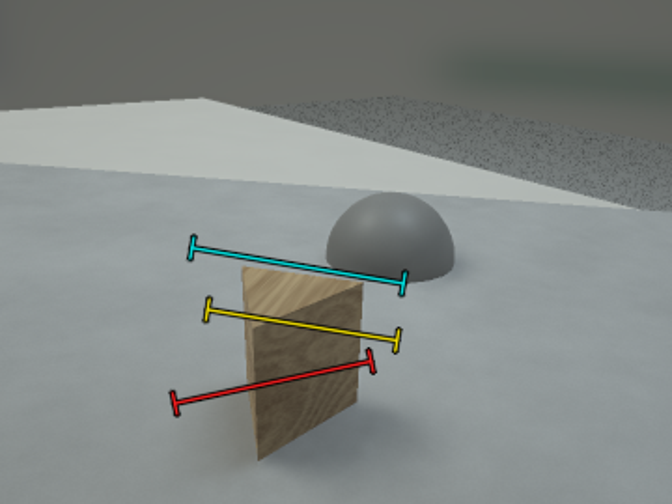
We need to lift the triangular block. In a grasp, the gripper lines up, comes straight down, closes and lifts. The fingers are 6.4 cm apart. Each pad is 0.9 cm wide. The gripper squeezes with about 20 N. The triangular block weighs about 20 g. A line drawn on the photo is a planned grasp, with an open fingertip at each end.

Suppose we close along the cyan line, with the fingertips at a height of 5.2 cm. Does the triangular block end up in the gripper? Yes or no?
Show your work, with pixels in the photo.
Open fingertips: (192, 247) and (403, 283)
Way in: clear.
Between the pads: nothing. They close 0.9 cm short of it.
Answer: No
